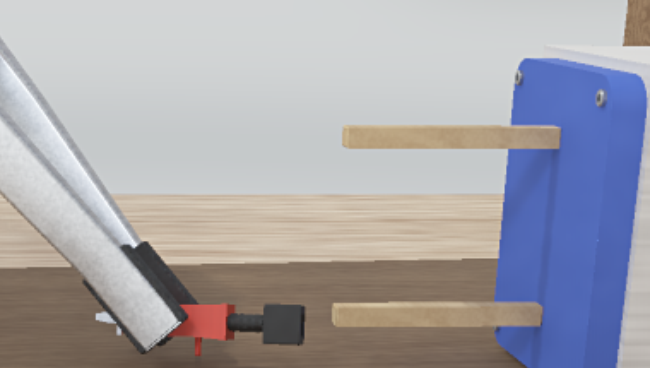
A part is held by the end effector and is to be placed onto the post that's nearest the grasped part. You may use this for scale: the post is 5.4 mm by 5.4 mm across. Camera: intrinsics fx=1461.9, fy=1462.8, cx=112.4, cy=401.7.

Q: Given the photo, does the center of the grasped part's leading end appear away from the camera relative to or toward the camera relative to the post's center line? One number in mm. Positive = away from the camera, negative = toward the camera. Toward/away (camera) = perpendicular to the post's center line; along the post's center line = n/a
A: 2.4

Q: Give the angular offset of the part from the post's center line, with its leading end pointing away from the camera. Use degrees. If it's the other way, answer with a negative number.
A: -18.0

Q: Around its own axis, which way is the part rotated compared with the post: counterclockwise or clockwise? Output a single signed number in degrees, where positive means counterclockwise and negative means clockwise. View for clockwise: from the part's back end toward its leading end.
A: 14.0

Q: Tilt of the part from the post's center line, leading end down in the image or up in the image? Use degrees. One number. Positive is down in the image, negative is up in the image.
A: 2.6

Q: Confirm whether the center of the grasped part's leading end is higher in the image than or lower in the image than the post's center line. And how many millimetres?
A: Lower, 2.7 mm

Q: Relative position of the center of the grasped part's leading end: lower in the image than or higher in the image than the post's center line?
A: Lower

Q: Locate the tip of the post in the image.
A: [333, 315]

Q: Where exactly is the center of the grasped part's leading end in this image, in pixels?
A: [302, 325]

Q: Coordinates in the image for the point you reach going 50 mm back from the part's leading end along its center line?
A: [120, 317]

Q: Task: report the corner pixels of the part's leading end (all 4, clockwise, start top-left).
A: [301, 304], [305, 305], [303, 345], [299, 345]

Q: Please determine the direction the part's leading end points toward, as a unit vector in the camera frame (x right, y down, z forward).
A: [0.97, 0.05, -0.24]

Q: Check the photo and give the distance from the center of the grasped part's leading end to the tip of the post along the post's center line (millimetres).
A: 7.8 mm

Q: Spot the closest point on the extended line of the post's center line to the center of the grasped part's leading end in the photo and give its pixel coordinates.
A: [304, 315]

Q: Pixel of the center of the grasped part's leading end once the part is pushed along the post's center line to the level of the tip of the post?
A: [331, 325]
